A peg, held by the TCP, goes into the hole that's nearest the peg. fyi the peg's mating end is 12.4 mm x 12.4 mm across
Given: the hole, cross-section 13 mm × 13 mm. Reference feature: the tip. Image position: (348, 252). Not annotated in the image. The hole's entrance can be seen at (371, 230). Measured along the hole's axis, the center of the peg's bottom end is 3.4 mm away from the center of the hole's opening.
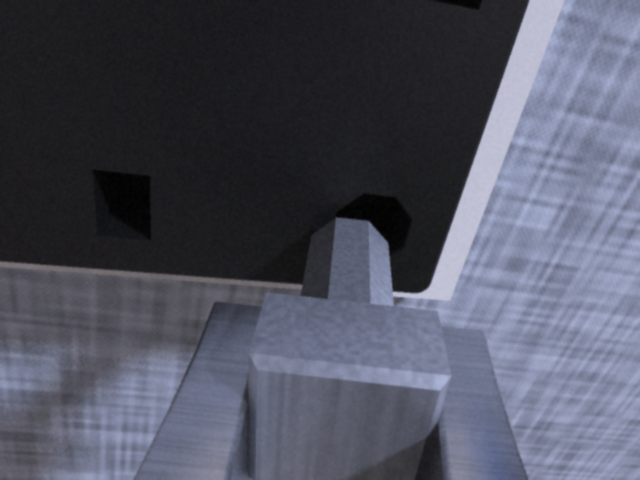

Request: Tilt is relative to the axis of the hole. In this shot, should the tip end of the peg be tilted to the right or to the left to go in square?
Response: It should be tilted to the left.

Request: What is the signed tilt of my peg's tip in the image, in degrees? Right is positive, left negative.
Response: 9°

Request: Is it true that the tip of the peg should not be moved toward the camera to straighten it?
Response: No

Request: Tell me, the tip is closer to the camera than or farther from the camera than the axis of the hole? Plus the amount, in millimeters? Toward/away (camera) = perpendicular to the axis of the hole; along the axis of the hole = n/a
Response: 0 mm

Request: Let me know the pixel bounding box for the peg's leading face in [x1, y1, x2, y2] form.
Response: [309, 218, 387, 284]

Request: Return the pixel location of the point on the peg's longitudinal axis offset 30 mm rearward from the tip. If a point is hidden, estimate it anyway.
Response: (341, 394)

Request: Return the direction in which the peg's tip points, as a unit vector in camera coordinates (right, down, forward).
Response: [0.07, -0.50, 0.86]

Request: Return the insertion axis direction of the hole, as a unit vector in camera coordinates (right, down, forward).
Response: [-0.10, -0.52, 0.85]

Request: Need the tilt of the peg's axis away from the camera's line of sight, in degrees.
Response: 32 deg

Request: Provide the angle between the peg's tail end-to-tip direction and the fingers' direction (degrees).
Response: 14 deg

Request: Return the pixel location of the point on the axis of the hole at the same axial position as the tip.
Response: (375, 241)

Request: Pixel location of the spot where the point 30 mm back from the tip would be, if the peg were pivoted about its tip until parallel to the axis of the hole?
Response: (387, 397)

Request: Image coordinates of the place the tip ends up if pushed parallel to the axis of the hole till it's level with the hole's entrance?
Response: (345, 241)

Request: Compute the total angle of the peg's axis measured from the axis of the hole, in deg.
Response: 10 deg
